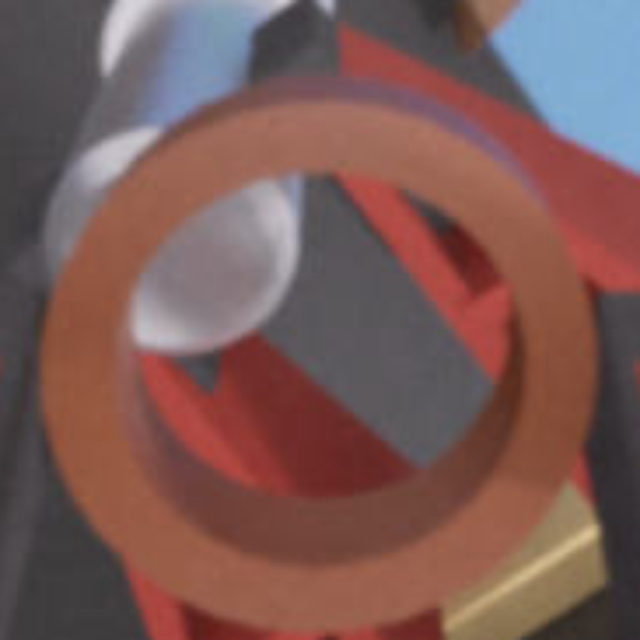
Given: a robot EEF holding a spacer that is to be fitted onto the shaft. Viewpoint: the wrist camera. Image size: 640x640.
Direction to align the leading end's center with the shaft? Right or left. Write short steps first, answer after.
Leading end at [323, 320], shaft at [167, 256]
Gap along the axis ≈ 7.2 mm
Pushed straight on, it lands at [325, 266]
Its miss has a component of 157.2 px right
Scale that way ≈ 14.53 px/mm
Offset = 157.2 / 14.53 = 10.8 mm
Final answer: left

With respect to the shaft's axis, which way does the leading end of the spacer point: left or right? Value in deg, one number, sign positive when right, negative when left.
1

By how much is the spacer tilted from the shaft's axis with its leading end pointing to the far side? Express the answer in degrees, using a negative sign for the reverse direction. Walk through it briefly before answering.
Leading end at [323, 320]
10 mm back along its center line: [321, 384]
If it were straight, that would be at [321, 411]
The difference has a component of 25.0 px to the near side
At about 15.2 px/mm, that's 25.0 / 15.2 = 1.6 mm
Its back end leans asin(1.6 / 10) = 9° that way, so its leading end points to the far side
Final answer: 9
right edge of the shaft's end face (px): [268, 267]
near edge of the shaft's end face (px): [178, 163]
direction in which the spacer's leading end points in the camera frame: [-0.06, -0.12, 0.99]
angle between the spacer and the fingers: 21°
